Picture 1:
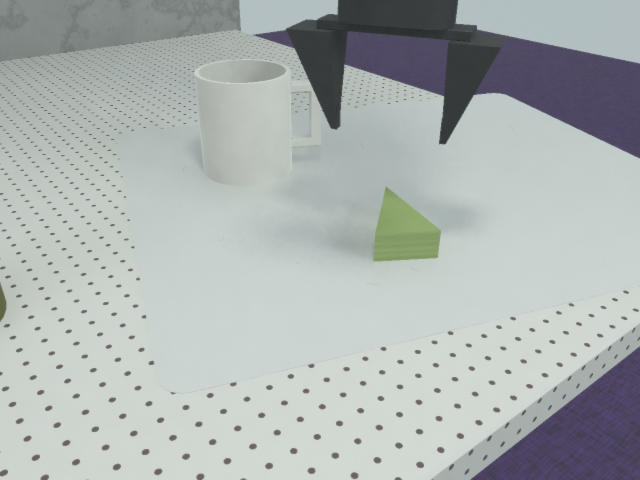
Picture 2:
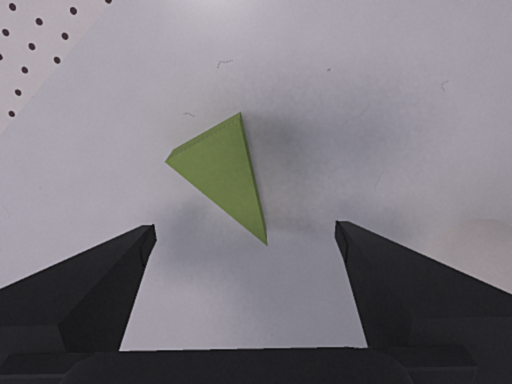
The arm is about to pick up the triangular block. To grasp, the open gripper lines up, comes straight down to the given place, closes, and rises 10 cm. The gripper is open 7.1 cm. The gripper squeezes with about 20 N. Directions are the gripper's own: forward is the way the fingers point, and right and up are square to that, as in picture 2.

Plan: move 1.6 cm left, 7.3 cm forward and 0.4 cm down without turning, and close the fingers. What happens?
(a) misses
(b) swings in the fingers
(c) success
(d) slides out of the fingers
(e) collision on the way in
c
